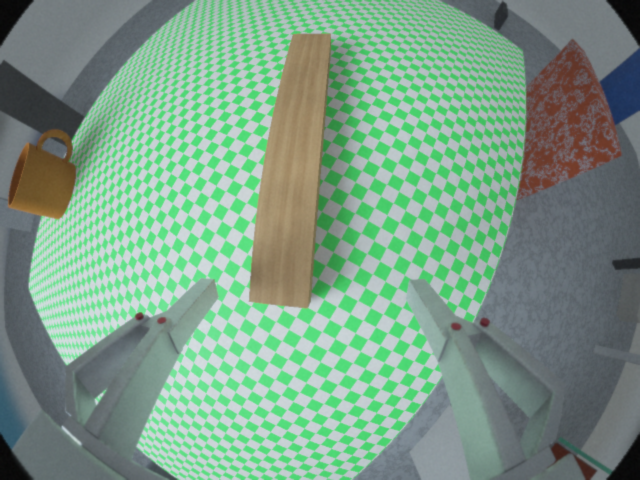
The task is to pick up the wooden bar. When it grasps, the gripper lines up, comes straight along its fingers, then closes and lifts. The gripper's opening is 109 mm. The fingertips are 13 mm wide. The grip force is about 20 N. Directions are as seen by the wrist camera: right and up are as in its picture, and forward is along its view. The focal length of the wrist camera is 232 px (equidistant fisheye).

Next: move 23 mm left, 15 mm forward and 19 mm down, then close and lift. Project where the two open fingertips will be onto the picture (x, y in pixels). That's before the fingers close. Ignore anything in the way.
(198, 308) and (361, 315)

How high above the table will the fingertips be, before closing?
21 mm

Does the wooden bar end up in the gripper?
No

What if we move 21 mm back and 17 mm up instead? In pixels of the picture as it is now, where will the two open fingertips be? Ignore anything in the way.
(198, 262) and (424, 262)

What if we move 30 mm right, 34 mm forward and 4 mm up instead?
(275, 274) and (427, 272)

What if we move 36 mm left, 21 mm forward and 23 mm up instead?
(184, 248) and (341, 248)

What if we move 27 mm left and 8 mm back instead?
(172, 288) and (363, 295)

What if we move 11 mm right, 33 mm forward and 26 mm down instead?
(252, 315) and (402, 314)

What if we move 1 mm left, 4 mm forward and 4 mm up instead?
(217, 279) and (403, 280)
